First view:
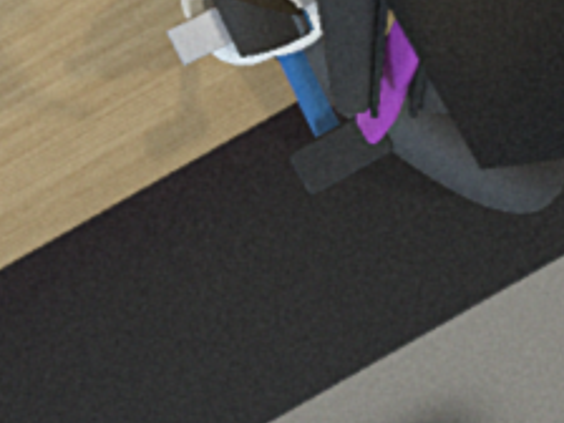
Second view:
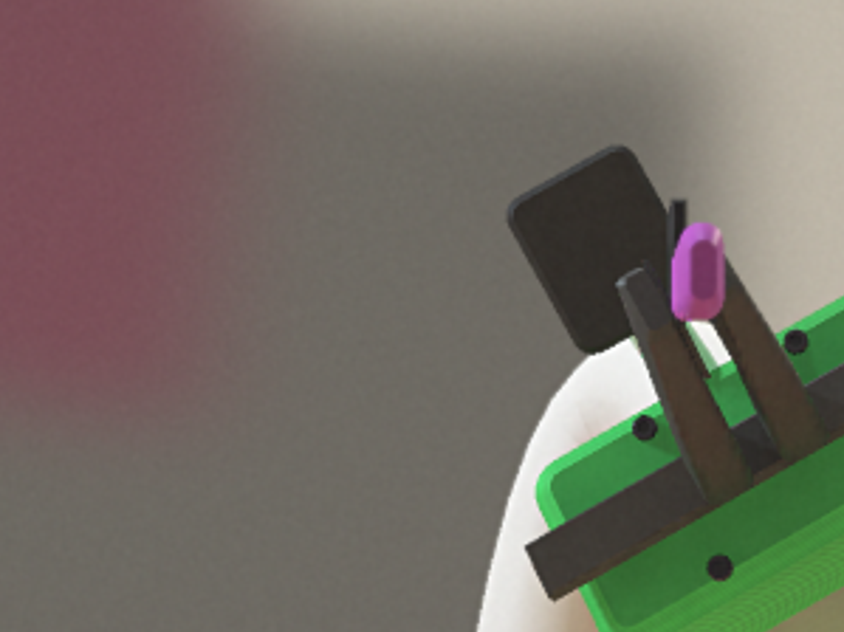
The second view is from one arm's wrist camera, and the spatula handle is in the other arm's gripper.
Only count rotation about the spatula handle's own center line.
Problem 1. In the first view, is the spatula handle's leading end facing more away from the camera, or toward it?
away
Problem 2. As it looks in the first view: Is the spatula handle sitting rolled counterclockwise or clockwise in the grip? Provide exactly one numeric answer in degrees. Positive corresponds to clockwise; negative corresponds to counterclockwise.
-30
